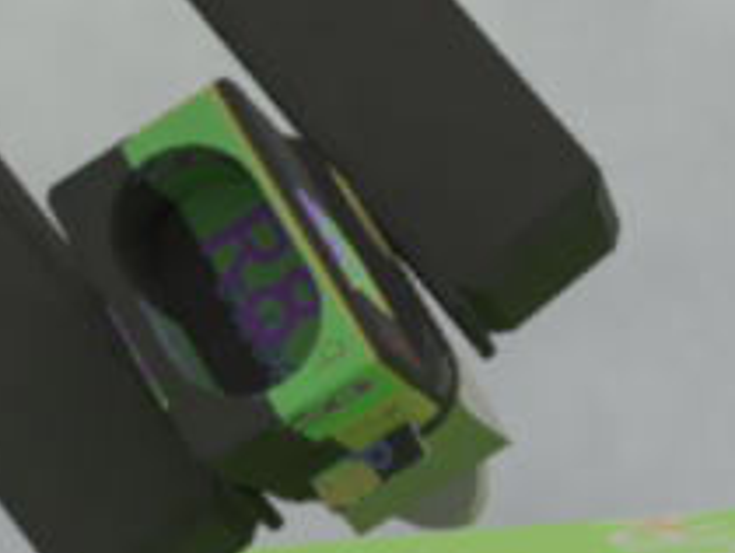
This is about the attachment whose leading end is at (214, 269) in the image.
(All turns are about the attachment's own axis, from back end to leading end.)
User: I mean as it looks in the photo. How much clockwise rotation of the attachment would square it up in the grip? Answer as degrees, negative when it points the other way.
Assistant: -7.9
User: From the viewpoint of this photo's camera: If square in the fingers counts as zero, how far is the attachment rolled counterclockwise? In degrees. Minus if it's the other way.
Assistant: -7.9
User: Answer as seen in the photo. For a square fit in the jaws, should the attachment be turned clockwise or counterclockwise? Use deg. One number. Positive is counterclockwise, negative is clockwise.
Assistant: 7.9
